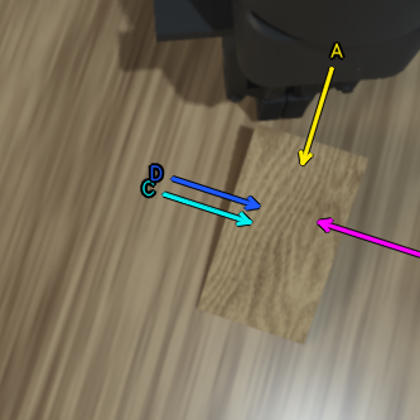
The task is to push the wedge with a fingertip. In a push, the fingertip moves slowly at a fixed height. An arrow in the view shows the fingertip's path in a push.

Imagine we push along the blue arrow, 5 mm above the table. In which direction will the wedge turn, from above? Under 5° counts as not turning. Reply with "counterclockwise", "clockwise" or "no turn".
no turn
